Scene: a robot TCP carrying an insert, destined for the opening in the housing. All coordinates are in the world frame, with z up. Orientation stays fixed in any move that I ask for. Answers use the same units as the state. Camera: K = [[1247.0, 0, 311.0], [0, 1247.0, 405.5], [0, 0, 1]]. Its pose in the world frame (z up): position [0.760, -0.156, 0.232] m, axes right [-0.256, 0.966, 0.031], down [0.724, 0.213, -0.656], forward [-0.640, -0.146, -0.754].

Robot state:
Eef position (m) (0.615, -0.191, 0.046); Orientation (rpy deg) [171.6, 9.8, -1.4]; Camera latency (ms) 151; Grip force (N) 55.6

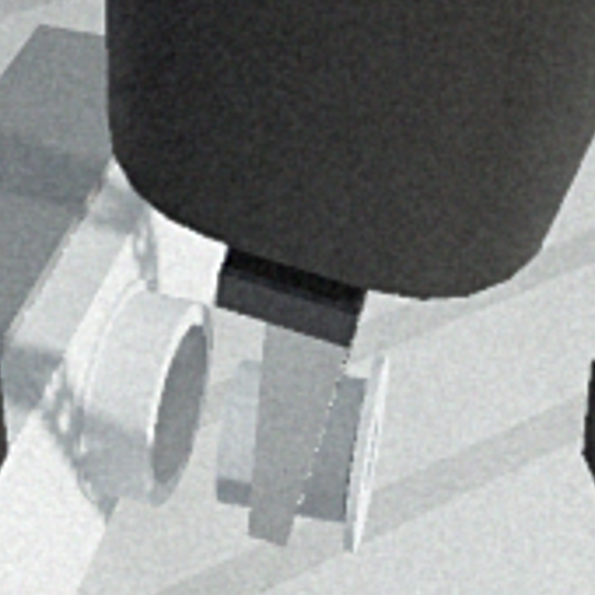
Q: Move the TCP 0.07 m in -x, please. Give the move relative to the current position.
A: (-0.070, 0.000, 0.000)
